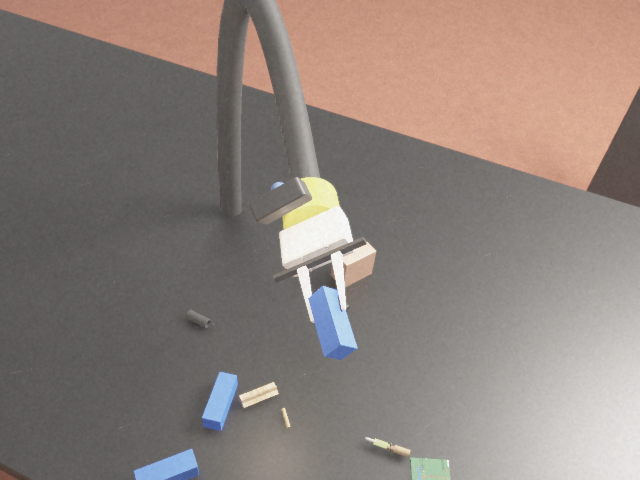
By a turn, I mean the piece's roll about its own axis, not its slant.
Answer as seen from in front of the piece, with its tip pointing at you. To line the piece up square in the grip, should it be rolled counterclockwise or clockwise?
clockwise

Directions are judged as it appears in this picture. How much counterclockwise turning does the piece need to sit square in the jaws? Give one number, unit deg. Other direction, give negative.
-23.6
